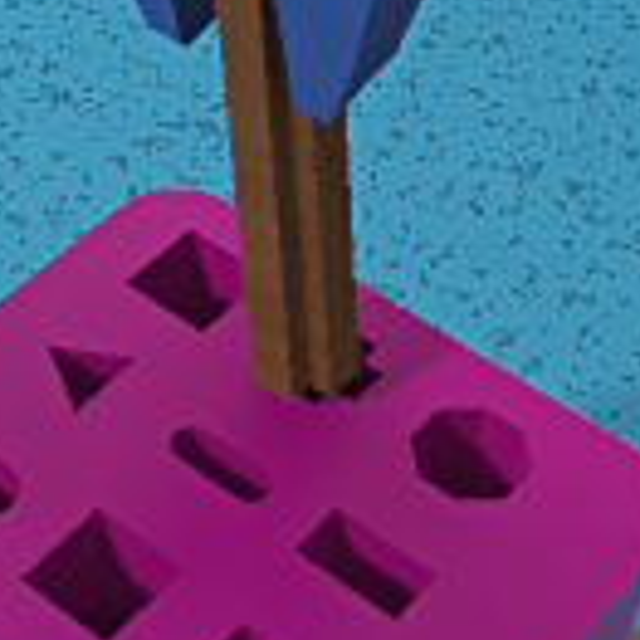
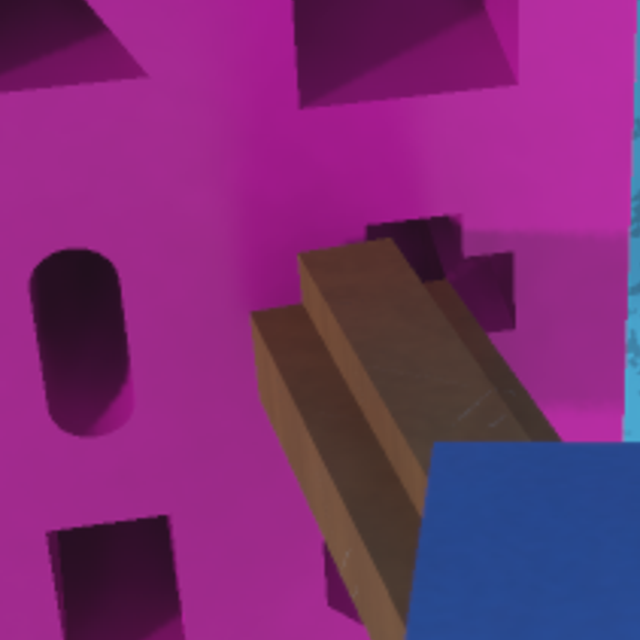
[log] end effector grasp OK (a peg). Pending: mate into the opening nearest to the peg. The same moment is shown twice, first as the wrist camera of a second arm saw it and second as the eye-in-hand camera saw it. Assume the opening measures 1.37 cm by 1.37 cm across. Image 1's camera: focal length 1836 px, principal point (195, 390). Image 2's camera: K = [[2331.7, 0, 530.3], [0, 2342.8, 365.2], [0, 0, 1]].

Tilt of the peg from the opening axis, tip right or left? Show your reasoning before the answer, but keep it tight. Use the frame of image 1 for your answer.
Tip at (305, 364)
30 mm back along its center line: (290, 170)
If it were straight, that would be at (321, 201)
The difference has a component of 35.0 px left
At about 8.31 px/mm, that's 35.0 / 8.31 = 4.2 mm
Its tail end leans asin(4.2 / 30) = 8° that way, so its tip points right
Answer: right

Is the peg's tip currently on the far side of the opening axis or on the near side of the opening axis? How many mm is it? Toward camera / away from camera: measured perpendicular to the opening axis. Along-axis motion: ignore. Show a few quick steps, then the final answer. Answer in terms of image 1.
Image 1: tip at (305, 364), opening at (328, 363)
Image 2: tip at (353, 338), opening at (416, 303)
Let g be the gap along the axis, d the offset away from image 1's camera, and s the offset to the right in image 1
s ≈ -3.1 mm
In image 1 it looks -0.6 mm out along the axis: 0.66 g + 0.75 d + 0.01 s = -0.6
In image 2 it looks 1.0 mm out along the axis: 0.59 g - 0.29 d + 0.75 s = 1.0
Solving: g = 3.7 mm, d = -4.0 mm
Answer: near side, 4.0 mm

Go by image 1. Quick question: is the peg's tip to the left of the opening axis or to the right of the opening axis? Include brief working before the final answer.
Tip at (305, 364), opening at (328, 363)
Gap along the axis ≈ 3.7 mm
Pushed straight in, it lands at (303, 382)
Its miss has a component of 23.1 px left
Scale that way ≈ 7.48 px/mm
Offset = 23.1 / 7.48 = 3.1 mm
Answer: left

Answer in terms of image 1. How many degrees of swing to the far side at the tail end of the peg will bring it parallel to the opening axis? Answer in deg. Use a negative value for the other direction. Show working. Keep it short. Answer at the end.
If it were straight, the peg would be seen about 41° from end-on
It's seen about 52° from end-on
Its tail end leans 52 - 41 = 11° to the far side, so its tip points to the near side
Answer: -11
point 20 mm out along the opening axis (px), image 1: (340, 259)
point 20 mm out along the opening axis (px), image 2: (474, 487)
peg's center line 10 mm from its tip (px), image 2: (388, 398)
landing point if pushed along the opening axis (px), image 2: (344, 307)

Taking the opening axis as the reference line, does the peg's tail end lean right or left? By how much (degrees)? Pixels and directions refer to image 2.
right, 7°

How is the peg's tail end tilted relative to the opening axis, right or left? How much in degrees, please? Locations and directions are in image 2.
right, 7°
